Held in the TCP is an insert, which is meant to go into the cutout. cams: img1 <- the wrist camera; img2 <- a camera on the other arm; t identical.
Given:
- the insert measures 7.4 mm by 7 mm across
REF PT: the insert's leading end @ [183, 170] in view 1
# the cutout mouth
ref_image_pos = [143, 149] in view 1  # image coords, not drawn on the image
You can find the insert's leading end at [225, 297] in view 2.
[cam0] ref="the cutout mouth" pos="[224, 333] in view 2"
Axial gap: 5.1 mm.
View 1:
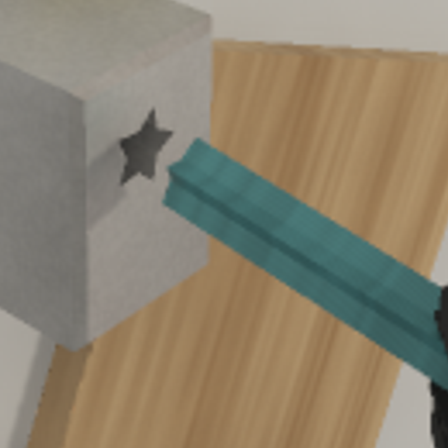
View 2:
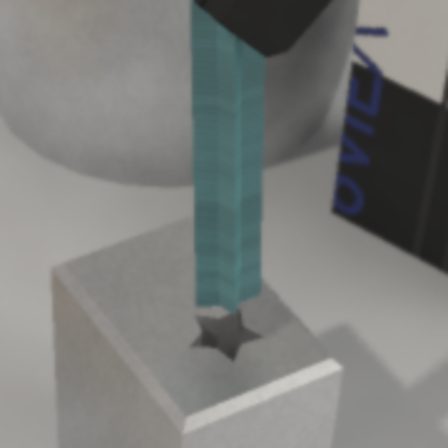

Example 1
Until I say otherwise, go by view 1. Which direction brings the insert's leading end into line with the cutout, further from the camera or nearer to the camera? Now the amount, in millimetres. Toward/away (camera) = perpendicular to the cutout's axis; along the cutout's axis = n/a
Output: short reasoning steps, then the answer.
View 1: tip at [183, 170], cutout at [143, 149]
View 2: tip at [225, 297], cutout at [224, 333]
Let g be the gap along the axis, d the offset away from view 1's camera, and s the offset downward in view 1
s ≈ 0.2 mm
In view 1 it looks 4.3 mm out along the axis: 0.83 g + 0.56 d = 4.3
In view 2 it looks -0.2 mm across the axis (right is positive): -1.0 d + 0.1 s = -0.2
Solving: g = 5.0 mm, d = 0.2 mm
So: 0.2 mm nearer
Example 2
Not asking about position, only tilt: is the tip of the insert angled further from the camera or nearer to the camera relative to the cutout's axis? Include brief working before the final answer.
If it were straight, the insert would be seen about 57° from end-on
It's seen about 62° from end-on
Its tail end leans 62 - 57 = 5° further from the camera, so its tip points nearer to the camera
So: Nearer
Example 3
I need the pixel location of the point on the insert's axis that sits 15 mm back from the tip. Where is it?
[305, 247]
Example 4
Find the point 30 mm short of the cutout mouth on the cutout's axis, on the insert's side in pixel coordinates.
[399, 271]
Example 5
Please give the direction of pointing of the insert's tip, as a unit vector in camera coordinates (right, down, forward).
[-0.68, -0.42, 0.60]
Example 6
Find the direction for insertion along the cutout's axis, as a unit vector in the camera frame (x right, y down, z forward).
[-0.69, -0.30, 0.66]
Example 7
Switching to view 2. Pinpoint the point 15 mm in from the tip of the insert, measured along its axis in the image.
[225, 174]
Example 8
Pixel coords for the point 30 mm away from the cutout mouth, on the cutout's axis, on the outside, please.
[241, 101]
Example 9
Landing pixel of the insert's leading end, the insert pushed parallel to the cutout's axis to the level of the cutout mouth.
[222, 332]
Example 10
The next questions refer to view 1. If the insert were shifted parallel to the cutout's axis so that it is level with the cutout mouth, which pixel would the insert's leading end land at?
[144, 151]
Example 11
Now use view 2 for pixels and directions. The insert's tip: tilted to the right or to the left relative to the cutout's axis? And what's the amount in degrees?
4° right
